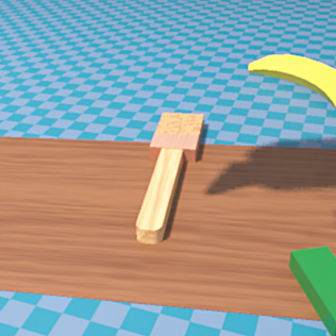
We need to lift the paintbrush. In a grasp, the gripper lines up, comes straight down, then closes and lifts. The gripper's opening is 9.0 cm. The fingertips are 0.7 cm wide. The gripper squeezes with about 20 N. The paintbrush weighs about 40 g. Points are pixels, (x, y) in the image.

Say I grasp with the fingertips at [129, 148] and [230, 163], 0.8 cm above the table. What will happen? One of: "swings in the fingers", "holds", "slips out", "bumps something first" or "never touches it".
holds
